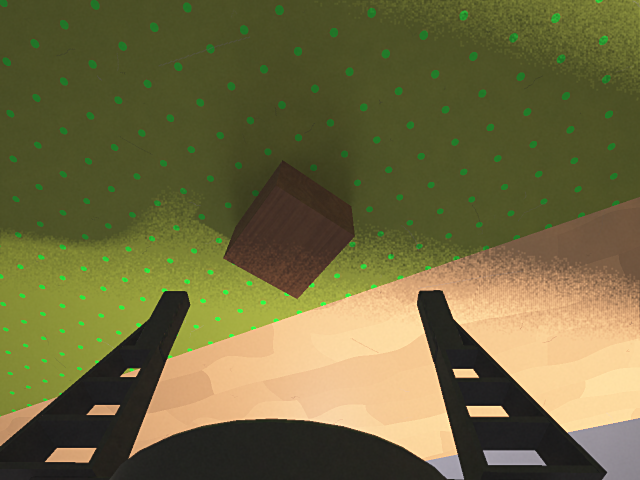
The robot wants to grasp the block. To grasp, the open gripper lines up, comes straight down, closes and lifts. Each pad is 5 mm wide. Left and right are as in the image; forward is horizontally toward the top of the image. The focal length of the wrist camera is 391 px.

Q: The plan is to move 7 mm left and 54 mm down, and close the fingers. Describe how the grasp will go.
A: It's held firmly, and lifts cleanly.
